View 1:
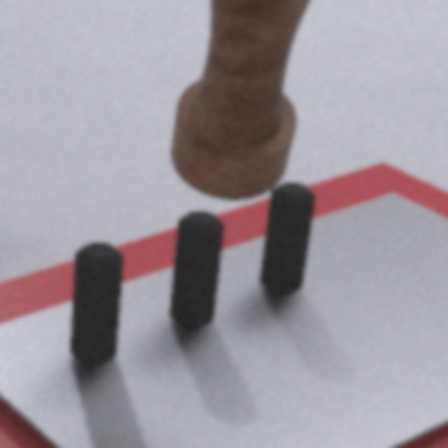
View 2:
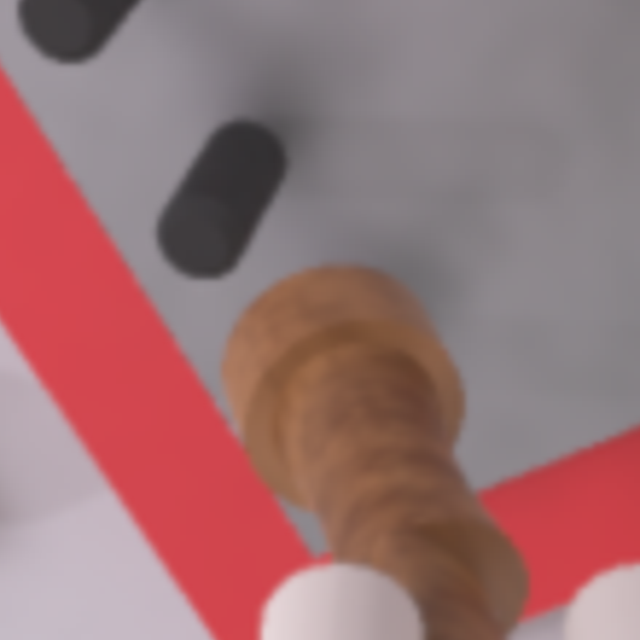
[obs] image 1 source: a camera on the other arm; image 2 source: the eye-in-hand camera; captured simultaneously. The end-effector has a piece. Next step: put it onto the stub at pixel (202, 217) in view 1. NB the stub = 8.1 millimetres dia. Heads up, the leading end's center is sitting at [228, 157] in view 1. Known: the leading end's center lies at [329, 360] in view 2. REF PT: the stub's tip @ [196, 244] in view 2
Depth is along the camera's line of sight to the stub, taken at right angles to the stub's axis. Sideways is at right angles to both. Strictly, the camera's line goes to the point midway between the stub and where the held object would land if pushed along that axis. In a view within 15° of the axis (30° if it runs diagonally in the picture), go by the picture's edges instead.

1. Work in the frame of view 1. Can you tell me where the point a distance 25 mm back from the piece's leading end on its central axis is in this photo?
[251, 37]
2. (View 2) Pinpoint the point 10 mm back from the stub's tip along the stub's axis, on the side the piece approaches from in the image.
[168, 292]
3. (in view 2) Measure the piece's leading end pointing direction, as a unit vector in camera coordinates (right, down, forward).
[-0.27, -0.59, 0.76]
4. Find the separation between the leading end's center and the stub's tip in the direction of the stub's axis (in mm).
18 mm
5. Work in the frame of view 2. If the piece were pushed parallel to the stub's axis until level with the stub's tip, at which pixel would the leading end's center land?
[369, 267]
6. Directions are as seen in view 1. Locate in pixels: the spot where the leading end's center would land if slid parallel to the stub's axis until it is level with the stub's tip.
[216, 261]
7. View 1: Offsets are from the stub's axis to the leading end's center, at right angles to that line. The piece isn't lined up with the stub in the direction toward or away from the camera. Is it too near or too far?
Too near
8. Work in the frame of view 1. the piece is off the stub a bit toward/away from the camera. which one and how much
toward, 15 mm
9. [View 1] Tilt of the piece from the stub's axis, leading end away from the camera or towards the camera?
away
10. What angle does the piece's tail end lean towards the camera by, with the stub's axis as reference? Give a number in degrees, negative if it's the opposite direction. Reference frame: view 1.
24
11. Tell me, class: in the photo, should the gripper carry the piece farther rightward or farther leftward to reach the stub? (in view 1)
It should carry it farther leftward.
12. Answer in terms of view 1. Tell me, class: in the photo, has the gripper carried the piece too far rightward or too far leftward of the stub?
It has carried it too far rightward.
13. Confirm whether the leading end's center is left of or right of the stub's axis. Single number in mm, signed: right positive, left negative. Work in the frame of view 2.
14
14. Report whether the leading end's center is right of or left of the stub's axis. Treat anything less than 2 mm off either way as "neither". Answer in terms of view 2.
right
